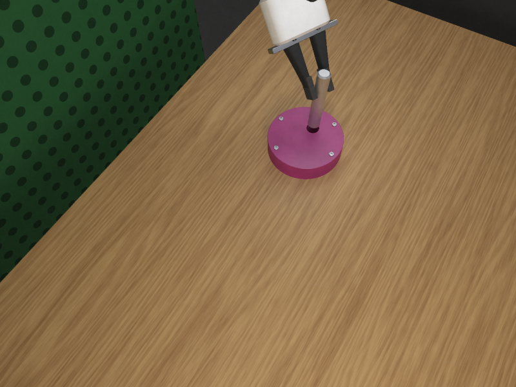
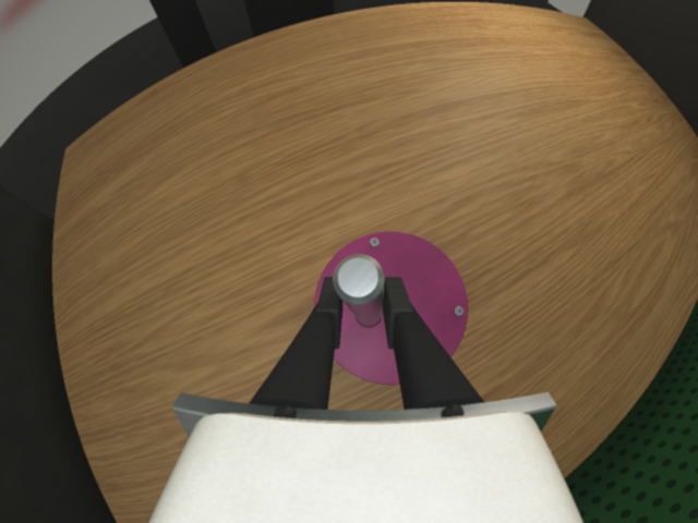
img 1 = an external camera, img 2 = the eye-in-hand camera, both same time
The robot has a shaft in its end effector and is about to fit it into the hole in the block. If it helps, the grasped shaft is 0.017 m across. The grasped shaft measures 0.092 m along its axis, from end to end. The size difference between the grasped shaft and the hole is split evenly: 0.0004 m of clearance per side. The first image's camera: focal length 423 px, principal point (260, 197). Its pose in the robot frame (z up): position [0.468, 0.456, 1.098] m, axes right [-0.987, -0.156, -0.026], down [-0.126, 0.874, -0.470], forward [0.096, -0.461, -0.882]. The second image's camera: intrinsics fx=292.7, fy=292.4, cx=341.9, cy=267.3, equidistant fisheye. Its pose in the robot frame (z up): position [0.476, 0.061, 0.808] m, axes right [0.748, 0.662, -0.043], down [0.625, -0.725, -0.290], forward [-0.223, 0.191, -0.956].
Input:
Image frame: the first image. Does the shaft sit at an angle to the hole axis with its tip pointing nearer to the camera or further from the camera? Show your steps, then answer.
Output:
Tip at (313, 124)
50 mm back along its center line: (318, 98)
If it were straight, that would be at (316, 100)
The difference has a component of 2.1 px further from the camera
At about 0.6 px/mm, that's 2.1 / 0.6 = 3.5 mm
Its upper end leans asin(3.5 / 50) = 4° that way, so its tip points nearer to the camera
Answer: Nearer
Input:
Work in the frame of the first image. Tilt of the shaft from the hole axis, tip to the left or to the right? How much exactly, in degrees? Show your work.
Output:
Tip at (313, 124)
50 mm back along its center line: (318, 98)
If it were straight, that would be at (316, 100)
The difference has a component of 2.0 px to the right
At about 0.78 px/mm, that's 2.0 / 0.78 = 2.6 mm
Its upper end leans asin(2.6 / 50) = 3° that way, so its tip points to the left
Answer: Left, 3°
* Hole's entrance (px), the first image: (312, 127)
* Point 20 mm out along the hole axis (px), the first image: (314, 118)
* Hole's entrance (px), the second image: (368, 314)
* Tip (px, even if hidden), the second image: (369, 312)
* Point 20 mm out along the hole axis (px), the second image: (370, 310)
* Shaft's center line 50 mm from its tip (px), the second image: (364, 299)
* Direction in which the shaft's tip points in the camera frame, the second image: [0.13, 0.27, 0.95]
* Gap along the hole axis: 8.3 mm
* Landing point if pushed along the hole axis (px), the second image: (368, 314)
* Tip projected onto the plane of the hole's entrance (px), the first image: (312, 128)
